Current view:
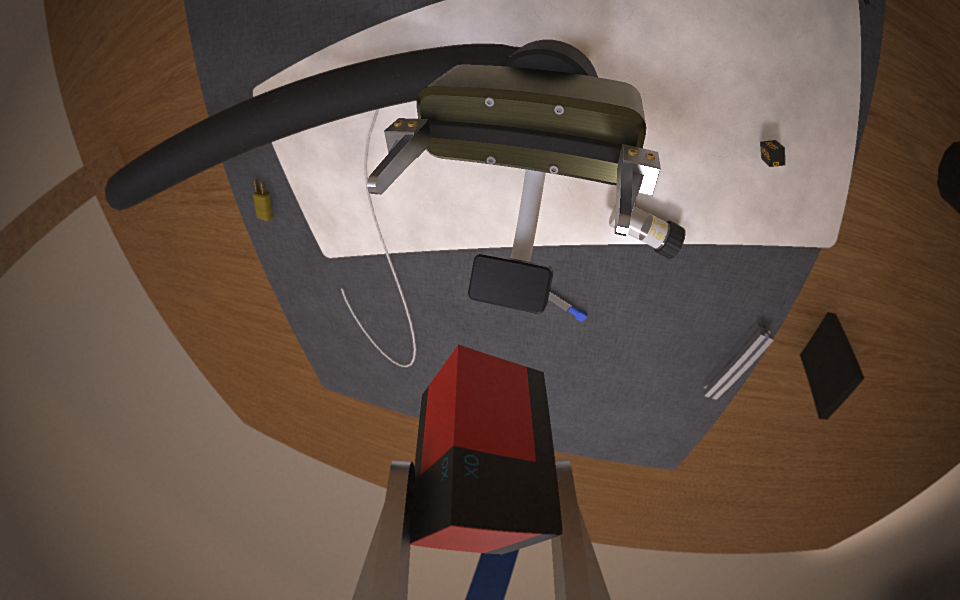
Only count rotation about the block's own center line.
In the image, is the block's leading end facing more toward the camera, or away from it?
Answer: Away
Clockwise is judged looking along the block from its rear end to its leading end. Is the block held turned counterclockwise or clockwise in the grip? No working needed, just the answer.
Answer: Clockwise
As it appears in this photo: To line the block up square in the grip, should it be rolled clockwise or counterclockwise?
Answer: Counterclockwise
